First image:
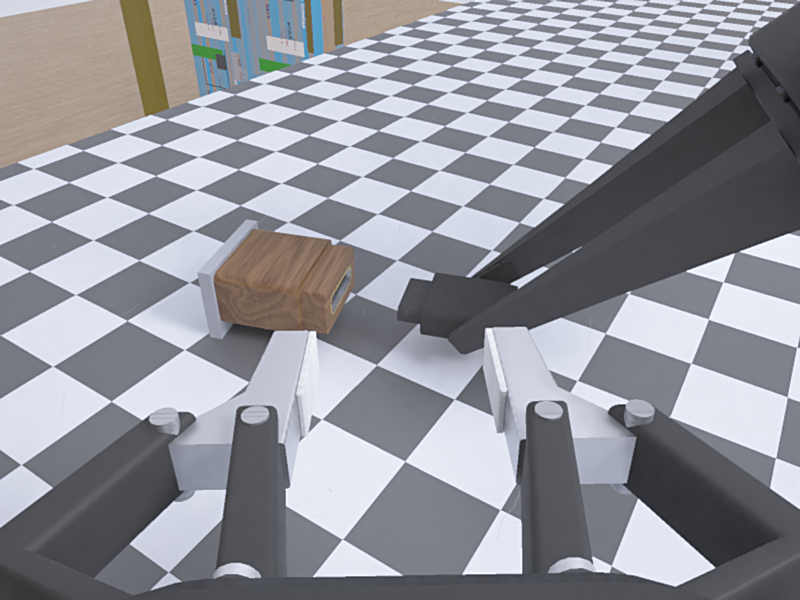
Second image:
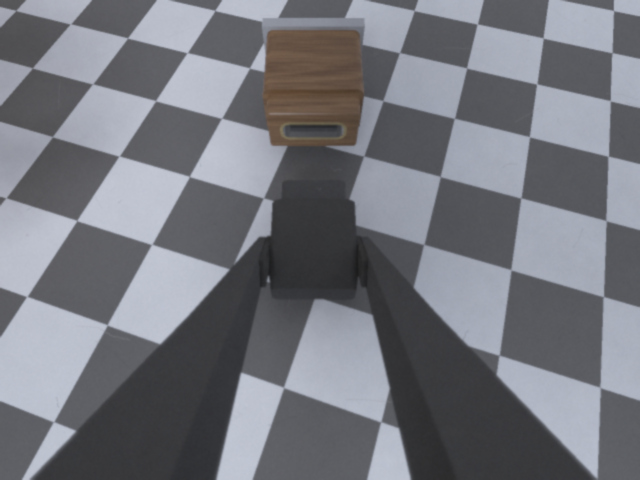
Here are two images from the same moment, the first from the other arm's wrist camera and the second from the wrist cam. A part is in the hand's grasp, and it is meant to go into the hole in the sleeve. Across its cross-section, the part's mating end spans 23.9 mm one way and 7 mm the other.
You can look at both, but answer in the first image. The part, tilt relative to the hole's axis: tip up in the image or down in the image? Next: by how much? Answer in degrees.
0°
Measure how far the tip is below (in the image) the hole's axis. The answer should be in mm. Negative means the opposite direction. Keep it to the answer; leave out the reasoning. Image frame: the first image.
-0.3
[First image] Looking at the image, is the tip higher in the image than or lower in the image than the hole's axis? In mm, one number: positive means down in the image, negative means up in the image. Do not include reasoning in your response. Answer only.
-0.3
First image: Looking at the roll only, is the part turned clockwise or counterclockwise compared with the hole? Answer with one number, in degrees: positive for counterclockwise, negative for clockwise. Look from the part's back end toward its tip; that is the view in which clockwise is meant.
0
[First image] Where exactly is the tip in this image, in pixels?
(404, 298)
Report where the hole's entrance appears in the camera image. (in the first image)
(341, 289)
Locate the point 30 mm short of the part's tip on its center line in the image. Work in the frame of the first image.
(478, 310)
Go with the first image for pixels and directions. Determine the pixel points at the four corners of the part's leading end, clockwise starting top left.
(411, 275), (410, 289), (396, 323), (396, 308)
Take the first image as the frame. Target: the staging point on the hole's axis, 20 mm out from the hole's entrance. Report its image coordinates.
(388, 296)
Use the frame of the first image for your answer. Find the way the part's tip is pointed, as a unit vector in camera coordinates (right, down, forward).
[-0.97, -0.15, 0.19]
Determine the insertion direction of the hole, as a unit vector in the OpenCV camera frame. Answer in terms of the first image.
[-0.97, -0.15, 0.19]
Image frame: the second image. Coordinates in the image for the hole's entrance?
(313, 131)
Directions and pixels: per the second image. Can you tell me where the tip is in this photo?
(313, 184)
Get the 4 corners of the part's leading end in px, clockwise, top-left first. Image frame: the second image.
(281, 179), (345, 179), (344, 190), (282, 189)
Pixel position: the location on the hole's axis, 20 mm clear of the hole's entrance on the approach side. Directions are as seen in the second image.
(313, 171)
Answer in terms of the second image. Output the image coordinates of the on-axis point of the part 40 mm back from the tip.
(313, 284)
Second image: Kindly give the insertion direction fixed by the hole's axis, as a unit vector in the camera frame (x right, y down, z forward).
[0.00, -0.90, 0.43]
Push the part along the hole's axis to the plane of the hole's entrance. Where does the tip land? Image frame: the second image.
(313, 130)
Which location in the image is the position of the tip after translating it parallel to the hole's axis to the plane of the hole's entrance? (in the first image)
(341, 288)
